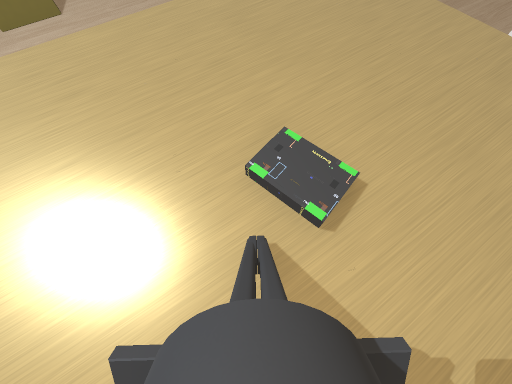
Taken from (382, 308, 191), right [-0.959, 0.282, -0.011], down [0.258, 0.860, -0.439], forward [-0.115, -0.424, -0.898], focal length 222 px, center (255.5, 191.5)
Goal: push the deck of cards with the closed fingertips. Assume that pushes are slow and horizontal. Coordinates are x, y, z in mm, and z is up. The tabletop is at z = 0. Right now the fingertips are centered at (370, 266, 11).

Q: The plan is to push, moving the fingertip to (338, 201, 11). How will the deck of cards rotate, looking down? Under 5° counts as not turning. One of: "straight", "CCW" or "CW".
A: CW

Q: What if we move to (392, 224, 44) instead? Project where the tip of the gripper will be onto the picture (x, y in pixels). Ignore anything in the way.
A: (213, 184)

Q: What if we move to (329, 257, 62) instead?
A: (313, 190)
